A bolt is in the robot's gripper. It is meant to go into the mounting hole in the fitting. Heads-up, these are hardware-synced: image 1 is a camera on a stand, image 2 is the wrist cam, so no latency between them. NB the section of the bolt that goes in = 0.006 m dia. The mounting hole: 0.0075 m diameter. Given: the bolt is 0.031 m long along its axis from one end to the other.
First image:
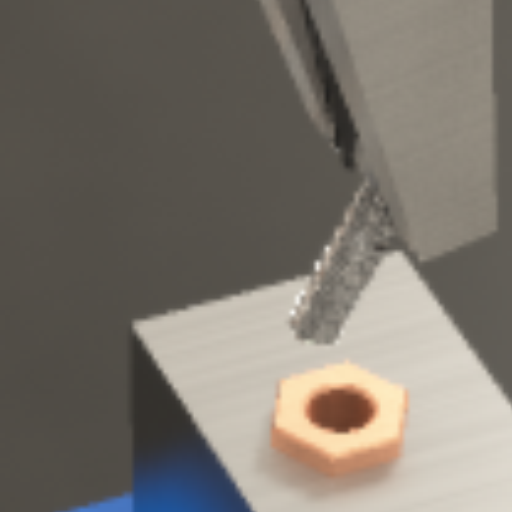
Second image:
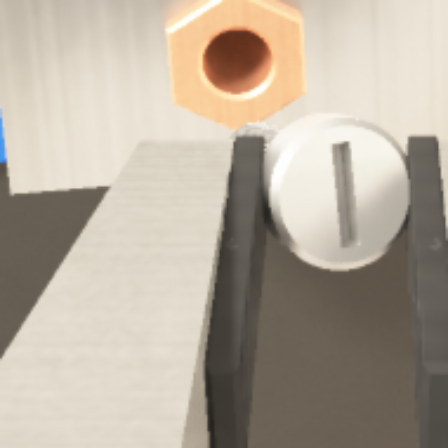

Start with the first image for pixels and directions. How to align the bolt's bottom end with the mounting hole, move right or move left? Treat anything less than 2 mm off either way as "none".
Right

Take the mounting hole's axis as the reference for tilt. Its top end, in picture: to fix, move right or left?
left

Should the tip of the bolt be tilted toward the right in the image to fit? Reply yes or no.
yes

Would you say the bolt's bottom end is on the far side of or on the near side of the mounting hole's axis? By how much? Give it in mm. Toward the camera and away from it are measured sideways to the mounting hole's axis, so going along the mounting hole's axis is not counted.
2.6 mm to the near side

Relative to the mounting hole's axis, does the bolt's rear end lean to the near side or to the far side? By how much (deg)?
3.0° to the near side
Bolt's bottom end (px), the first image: (312, 329)
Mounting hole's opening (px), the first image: (339, 407)
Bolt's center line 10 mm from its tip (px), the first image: (347, 266)
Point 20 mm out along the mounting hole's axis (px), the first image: (344, 267)
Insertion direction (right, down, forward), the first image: [0.00, 0.69, 0.72]
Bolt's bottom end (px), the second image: (254, 151)
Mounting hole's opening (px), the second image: (237, 63)
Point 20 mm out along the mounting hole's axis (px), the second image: (244, 142)
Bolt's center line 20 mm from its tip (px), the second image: (308, 176)
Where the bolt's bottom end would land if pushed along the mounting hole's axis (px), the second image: (249, 98)
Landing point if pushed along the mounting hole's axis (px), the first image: (309, 422)
